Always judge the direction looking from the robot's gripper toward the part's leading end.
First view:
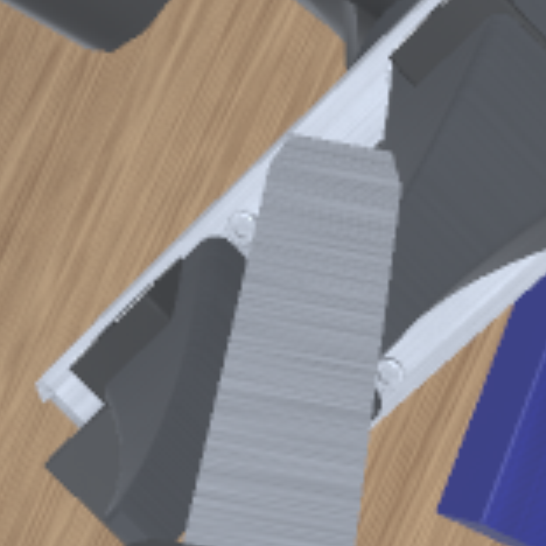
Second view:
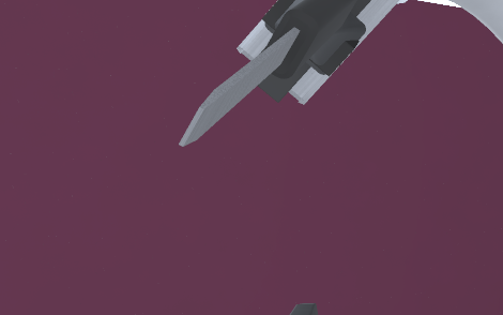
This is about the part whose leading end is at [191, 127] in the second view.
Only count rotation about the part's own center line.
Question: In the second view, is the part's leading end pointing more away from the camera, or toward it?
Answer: Toward

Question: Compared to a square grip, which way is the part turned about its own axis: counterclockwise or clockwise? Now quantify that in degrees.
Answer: Clockwise, 10°
